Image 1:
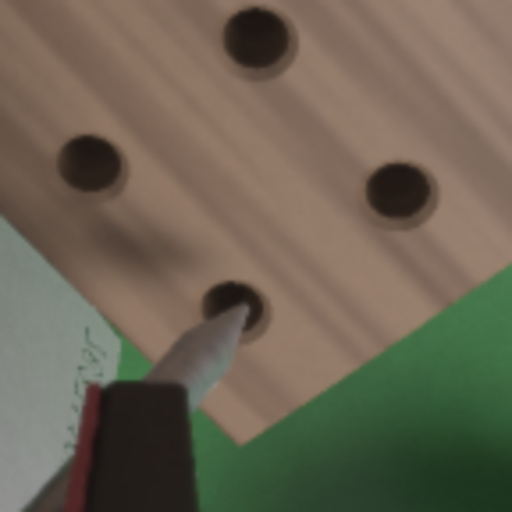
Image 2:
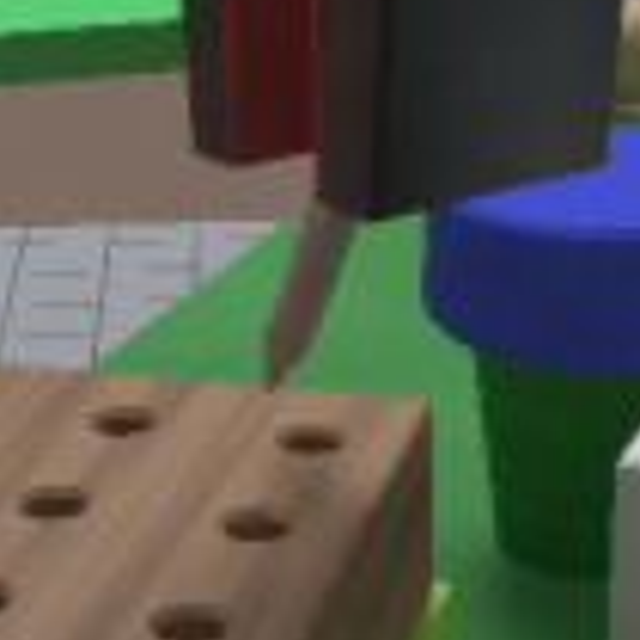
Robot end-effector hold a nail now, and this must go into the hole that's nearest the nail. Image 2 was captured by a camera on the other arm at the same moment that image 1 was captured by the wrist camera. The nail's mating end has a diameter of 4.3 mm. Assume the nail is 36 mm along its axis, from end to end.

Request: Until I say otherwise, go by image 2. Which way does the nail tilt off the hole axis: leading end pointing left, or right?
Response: Left
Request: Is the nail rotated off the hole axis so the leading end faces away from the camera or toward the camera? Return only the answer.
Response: Away
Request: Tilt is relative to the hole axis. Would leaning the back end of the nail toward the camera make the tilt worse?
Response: Yes
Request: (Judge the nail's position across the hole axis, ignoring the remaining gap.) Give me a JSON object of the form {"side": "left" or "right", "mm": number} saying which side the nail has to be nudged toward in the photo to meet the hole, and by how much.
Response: {"side": "right", "mm": 4}
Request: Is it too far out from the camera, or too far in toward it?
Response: Too far in toward the camera, 1 mm.
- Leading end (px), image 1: (244, 307)
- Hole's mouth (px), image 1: (231, 312)
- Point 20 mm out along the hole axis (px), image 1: (219, 466)
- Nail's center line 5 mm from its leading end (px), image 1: (213, 342)
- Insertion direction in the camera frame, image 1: [0.00, -0.35, 0.94]
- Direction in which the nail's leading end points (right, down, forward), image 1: [0.42, -0.36, 0.83]
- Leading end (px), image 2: (267, 392)
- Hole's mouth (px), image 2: (311, 438)
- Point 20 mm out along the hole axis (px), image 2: (308, 207)
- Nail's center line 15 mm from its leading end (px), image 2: (318, 252)
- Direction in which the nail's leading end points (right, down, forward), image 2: [-0.33, 0.73, 0.60]
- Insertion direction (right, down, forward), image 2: [-0.02, 0.93, 0.37]
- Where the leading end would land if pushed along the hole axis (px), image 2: (268, 443)
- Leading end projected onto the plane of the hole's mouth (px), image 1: (246, 275)
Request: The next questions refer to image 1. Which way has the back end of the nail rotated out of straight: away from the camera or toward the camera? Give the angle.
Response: Away from the camera, 5°
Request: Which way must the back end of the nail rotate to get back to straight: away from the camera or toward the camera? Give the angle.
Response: Toward the camera, 5°
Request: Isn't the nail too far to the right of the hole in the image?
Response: Yes
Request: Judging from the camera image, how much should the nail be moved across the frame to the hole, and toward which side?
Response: 1 mm toward the left
